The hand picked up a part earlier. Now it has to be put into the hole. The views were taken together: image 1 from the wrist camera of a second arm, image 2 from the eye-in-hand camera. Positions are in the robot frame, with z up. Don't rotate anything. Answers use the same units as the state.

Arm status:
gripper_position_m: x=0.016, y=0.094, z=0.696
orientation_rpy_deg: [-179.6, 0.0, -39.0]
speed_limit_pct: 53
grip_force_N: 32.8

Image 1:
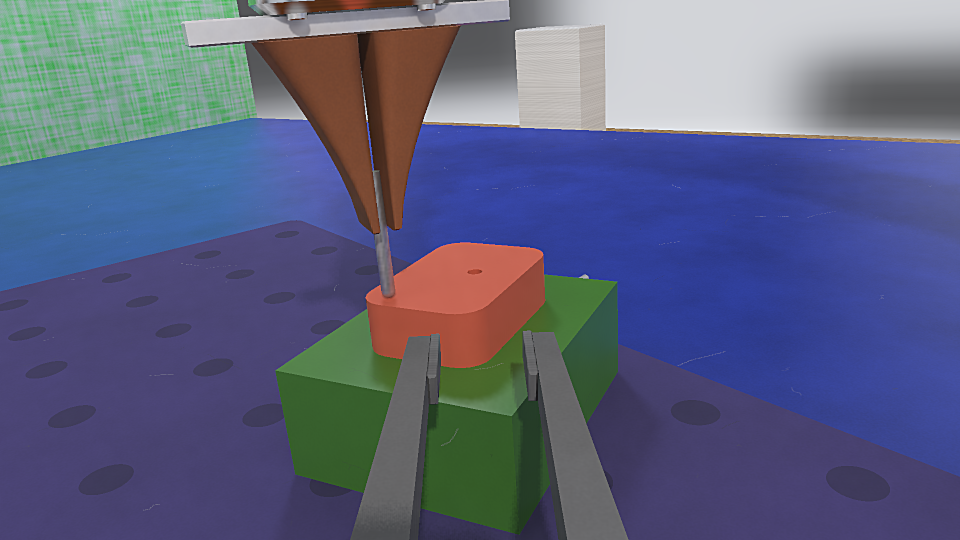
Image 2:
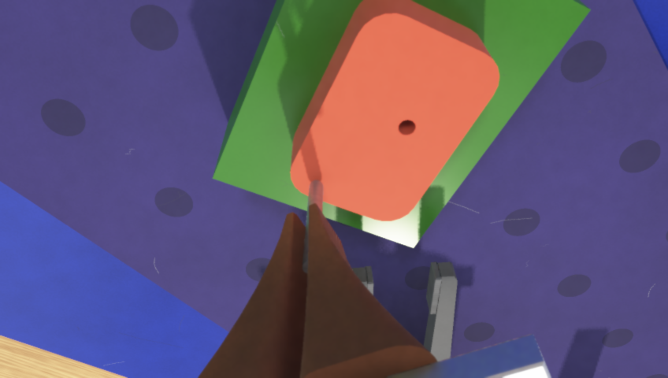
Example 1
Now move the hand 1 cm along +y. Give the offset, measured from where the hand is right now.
x=0.000, y=0.010, z=0.000
